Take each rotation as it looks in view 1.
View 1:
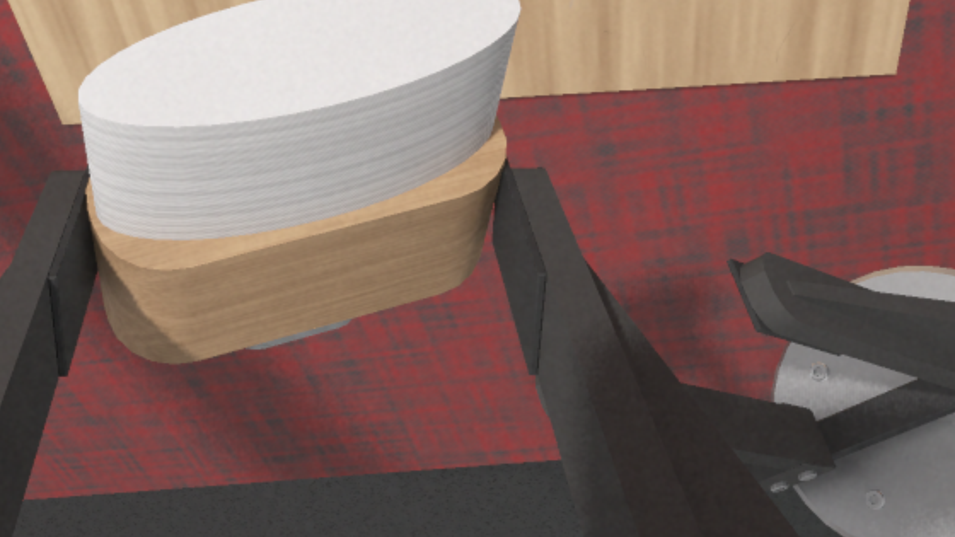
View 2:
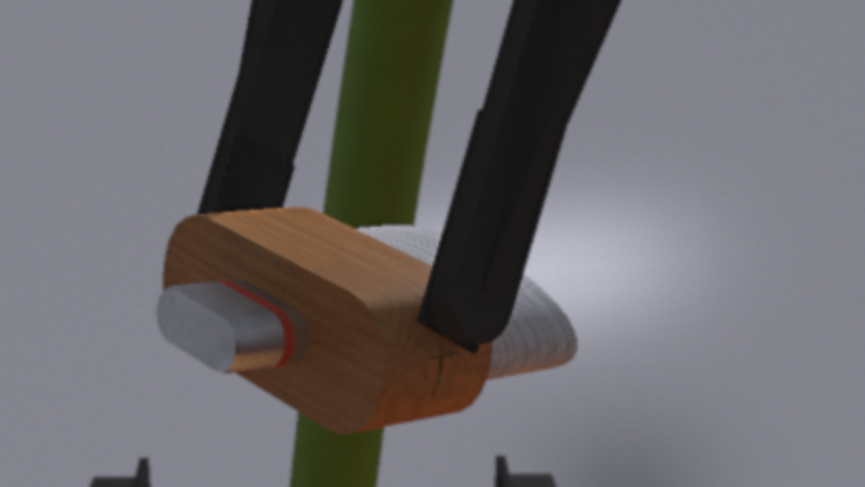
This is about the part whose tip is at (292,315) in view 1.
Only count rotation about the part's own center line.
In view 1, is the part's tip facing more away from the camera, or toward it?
Away
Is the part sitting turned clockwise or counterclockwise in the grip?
Counterclockwise
